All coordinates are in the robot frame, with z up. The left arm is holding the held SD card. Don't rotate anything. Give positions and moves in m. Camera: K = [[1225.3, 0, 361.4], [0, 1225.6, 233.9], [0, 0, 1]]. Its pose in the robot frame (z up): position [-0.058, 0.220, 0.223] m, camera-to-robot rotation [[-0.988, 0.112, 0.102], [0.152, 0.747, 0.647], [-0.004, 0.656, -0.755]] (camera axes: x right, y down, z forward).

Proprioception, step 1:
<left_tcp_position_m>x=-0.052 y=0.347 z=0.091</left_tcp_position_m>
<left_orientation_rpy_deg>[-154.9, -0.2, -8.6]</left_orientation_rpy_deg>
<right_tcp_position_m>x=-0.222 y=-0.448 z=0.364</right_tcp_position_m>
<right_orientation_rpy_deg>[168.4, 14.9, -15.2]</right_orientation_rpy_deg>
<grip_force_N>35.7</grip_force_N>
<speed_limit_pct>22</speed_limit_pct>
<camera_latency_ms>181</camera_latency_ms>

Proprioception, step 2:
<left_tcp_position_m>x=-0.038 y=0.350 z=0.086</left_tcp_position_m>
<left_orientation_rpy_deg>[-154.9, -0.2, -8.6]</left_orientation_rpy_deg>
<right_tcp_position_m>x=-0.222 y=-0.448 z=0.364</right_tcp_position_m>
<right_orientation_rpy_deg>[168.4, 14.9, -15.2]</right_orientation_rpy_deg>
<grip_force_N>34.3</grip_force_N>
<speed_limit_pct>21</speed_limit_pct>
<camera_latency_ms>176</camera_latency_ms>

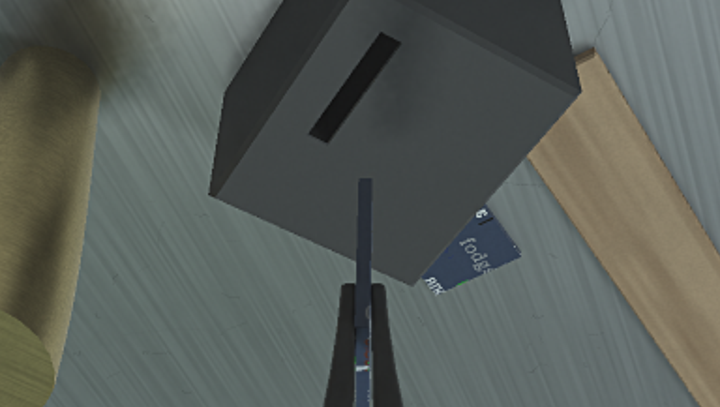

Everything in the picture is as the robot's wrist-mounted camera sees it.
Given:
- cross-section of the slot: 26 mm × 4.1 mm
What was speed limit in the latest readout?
21%
